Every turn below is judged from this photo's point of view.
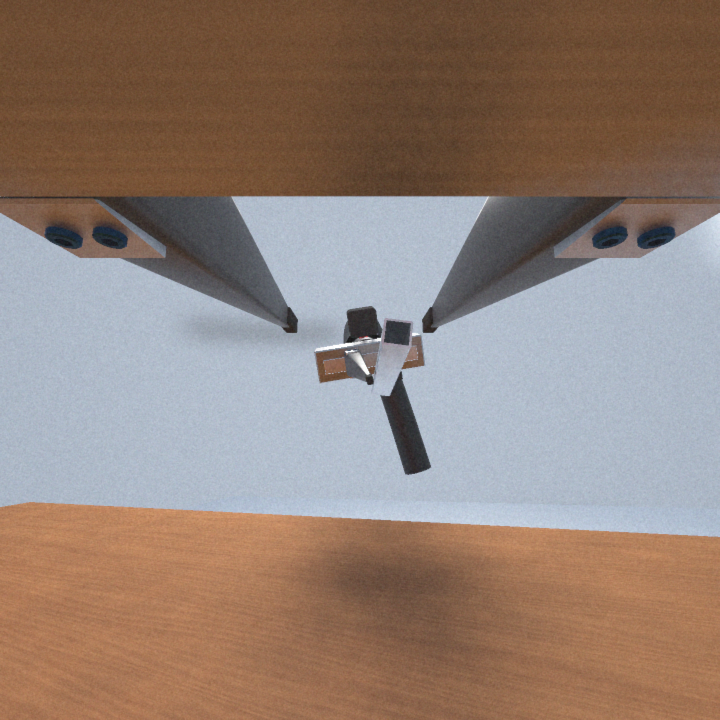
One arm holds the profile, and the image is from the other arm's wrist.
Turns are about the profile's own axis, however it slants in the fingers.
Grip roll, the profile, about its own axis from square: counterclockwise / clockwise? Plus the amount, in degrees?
17.5° clockwise
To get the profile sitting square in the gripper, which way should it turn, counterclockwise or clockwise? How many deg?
17.5° counterclockwise
